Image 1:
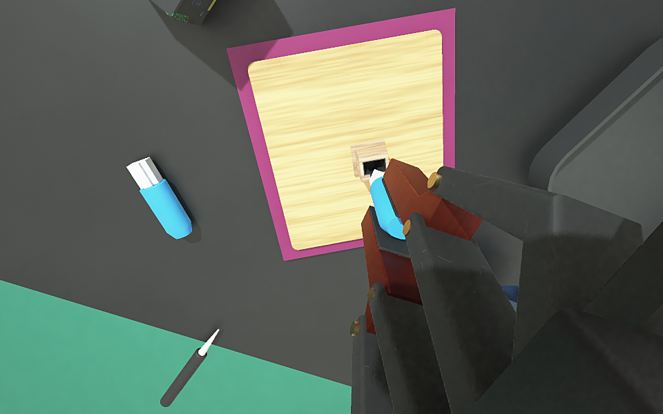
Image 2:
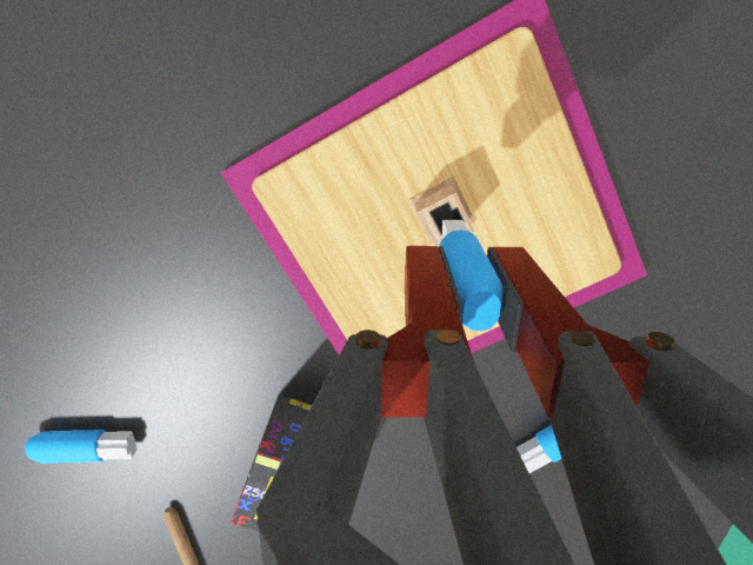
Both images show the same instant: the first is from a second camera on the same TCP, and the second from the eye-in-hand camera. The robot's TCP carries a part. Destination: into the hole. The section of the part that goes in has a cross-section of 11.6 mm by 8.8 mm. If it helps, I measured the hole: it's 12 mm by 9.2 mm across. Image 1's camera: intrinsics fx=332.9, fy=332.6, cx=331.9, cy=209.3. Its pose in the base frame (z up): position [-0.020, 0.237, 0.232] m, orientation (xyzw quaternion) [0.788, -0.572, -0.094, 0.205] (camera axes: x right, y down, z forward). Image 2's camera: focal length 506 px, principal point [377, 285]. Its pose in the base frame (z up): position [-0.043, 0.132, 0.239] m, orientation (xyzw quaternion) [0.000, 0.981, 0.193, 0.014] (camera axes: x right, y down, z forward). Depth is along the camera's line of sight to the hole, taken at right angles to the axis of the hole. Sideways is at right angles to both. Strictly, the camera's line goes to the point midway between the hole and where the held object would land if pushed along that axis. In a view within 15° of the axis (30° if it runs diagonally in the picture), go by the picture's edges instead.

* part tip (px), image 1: [382, 178]
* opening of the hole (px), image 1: [374, 166]
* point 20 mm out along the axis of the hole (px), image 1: [382, 179]
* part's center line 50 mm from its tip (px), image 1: [401, 225]
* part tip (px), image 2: [451, 236]
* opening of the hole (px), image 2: [446, 221]
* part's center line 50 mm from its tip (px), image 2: [480, 308]
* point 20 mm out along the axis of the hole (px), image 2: [452, 237]
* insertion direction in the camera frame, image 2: [0.03, -0.38, 0.93]
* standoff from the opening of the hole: 18.8 mm
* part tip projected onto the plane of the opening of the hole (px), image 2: [446, 221]
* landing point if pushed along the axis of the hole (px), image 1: [374, 166]
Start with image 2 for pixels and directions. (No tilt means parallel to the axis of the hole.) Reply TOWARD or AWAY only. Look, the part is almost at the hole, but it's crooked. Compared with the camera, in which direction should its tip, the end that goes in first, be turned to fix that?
AWAY
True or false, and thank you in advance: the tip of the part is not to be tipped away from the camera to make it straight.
False
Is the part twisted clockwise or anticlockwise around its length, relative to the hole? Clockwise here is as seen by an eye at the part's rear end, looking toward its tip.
clockwise
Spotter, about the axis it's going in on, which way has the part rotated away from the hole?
Clockwise
